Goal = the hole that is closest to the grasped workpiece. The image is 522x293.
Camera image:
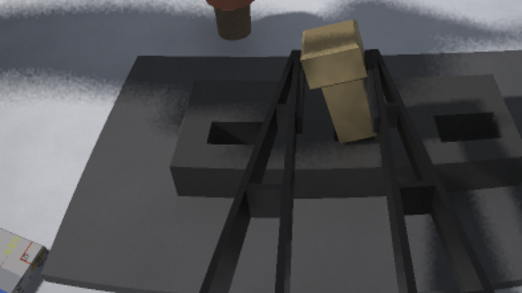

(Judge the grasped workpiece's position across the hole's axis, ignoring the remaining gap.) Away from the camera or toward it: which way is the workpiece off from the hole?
toward

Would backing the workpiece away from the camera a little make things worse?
No

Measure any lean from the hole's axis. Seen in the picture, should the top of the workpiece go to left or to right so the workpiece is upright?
right

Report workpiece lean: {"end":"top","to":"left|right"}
{"end":"top","to":"left"}

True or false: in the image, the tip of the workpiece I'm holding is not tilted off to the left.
True

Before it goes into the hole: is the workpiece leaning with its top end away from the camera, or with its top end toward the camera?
away

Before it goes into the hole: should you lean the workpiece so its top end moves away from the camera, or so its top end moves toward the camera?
toward

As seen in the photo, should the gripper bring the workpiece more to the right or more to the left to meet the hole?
It should bring it more to the left.

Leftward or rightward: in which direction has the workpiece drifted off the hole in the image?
Rightward
